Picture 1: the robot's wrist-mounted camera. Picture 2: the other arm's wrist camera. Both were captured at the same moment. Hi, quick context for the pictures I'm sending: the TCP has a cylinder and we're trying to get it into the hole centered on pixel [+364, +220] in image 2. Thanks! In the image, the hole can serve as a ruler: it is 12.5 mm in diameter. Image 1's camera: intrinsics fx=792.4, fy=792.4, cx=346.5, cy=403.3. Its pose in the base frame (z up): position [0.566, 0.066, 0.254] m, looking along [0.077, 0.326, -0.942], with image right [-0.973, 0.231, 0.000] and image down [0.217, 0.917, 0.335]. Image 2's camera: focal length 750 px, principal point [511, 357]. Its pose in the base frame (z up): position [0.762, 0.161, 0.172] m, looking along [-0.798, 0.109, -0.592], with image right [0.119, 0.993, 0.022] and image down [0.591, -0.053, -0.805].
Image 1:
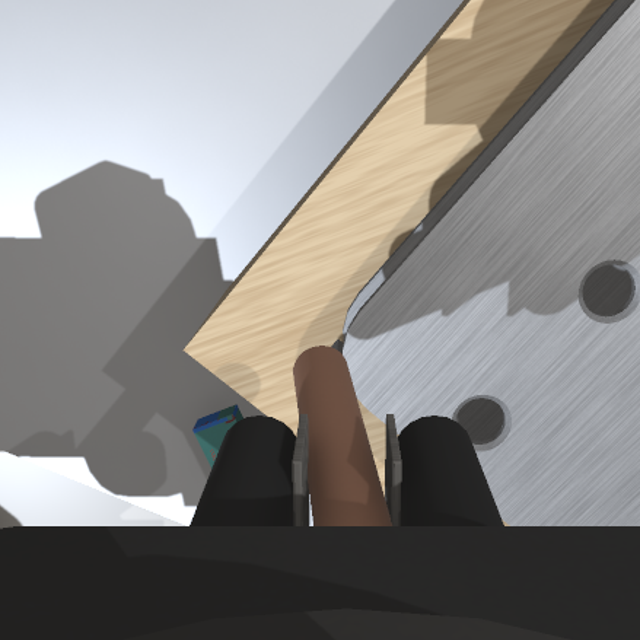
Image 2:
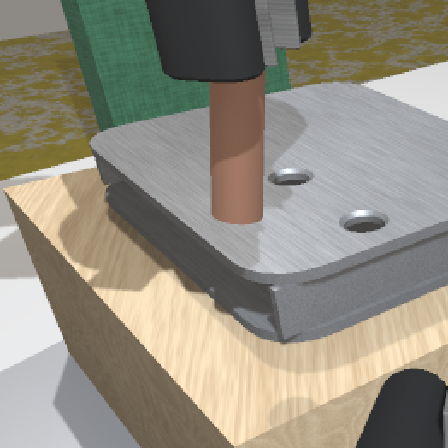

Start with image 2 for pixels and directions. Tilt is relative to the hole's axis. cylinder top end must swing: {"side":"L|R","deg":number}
{"side":"L","deg":10}

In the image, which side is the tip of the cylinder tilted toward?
Left

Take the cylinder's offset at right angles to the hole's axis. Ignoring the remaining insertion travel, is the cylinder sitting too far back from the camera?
No.

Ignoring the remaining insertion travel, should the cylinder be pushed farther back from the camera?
Yes.

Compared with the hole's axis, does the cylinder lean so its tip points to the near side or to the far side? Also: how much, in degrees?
Near side, 3°

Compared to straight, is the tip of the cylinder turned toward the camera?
Yes

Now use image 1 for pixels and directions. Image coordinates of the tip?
[320, 371]

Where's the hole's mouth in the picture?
[481, 423]

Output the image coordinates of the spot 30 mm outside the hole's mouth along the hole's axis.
[503, 473]

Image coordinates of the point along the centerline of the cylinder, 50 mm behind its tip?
[348, 503]

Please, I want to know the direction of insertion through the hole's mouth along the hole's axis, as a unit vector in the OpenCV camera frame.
[0.00, -0.33, 0.94]

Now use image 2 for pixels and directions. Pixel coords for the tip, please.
[237, 214]

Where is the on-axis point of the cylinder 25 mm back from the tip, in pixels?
[237, 113]

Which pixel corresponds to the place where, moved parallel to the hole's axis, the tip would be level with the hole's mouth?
[251, 281]

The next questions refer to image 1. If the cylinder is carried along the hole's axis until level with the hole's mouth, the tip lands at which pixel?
[323, 347]

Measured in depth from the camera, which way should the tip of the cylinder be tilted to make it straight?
Away from the camera

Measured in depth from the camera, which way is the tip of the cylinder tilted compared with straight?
Toward the camera
